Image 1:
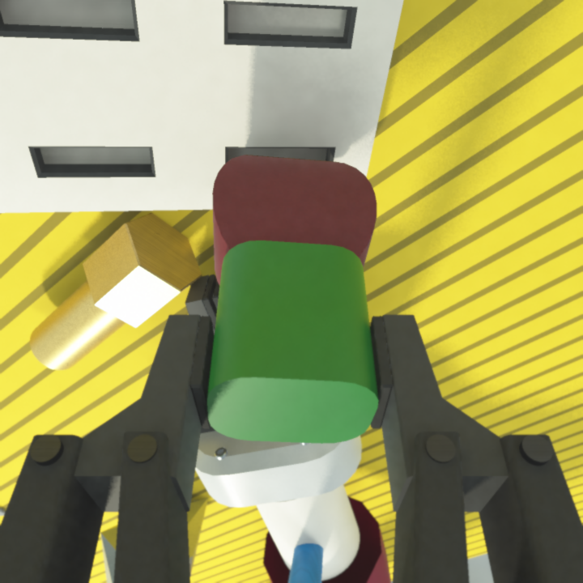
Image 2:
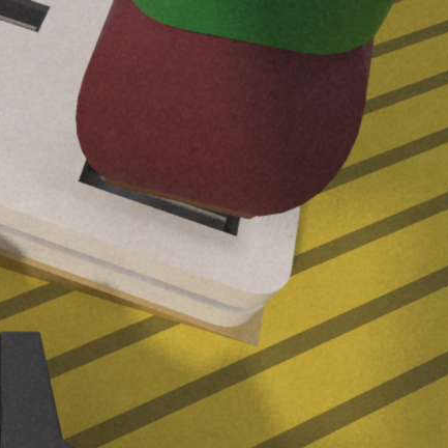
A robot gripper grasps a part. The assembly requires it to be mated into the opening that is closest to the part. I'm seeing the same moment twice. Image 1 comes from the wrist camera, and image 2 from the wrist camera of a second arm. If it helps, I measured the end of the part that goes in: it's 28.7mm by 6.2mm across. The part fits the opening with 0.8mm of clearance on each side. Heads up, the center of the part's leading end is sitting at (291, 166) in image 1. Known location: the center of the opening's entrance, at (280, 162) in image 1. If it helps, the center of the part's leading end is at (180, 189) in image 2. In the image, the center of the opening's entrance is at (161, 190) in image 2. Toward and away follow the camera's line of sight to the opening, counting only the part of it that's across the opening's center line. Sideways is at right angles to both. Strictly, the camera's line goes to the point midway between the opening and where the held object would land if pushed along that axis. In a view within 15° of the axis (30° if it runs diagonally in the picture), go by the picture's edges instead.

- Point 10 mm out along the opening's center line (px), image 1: (284, 180)
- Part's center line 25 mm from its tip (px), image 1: (291, 222)
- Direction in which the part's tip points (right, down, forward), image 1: [0.00, -0.74, 0.67]
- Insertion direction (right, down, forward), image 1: [-0.14, -0.70, 0.70]
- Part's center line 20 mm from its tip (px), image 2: (206, 116)
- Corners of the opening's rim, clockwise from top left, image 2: (94, 151), (238, 201), (232, 230), (84, 179)
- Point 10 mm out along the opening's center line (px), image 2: (180, 156)
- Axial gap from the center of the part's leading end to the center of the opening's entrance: 2.2 mm
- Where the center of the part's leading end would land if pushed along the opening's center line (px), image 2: (176, 196)
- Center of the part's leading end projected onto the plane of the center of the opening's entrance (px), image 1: (290, 162)

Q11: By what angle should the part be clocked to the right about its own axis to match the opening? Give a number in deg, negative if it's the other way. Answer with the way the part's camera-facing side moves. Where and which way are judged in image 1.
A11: 0

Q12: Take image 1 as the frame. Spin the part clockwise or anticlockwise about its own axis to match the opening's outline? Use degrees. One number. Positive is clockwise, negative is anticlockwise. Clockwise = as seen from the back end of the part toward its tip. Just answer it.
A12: 0

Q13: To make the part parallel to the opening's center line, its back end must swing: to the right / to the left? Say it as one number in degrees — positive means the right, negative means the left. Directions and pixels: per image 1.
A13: +9

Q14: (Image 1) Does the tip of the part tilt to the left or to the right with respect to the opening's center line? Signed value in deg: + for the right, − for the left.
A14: +9

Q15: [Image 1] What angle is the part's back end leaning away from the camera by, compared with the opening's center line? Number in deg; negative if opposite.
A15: +1

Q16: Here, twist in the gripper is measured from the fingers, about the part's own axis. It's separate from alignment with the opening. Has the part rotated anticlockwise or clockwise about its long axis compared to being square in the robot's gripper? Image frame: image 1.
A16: Clockwise

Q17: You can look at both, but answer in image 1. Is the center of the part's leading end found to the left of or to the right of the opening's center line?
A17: Right

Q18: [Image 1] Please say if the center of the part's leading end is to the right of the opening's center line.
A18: Yes

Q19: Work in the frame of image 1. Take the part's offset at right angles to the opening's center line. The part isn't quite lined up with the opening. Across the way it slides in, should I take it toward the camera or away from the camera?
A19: toward

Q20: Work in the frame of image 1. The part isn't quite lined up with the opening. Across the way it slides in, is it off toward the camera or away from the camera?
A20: away
